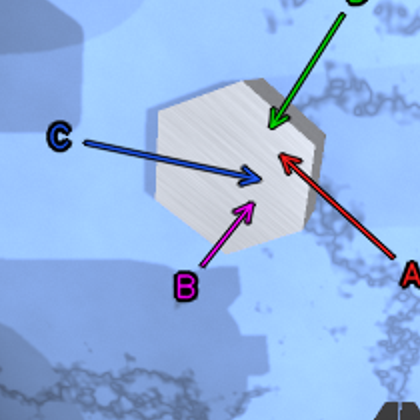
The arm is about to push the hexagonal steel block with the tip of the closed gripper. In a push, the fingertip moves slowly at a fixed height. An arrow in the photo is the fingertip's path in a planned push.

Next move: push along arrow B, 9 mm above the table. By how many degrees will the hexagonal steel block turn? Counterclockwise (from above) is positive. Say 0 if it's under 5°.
22
